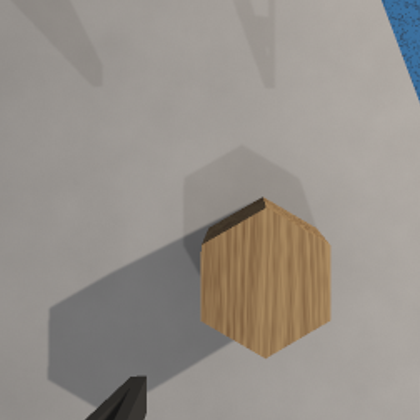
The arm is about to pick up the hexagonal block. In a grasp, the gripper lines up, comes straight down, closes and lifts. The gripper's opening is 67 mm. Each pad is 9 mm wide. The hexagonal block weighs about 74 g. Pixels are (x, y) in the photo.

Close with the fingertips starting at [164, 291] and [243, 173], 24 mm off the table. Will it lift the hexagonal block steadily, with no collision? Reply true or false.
false
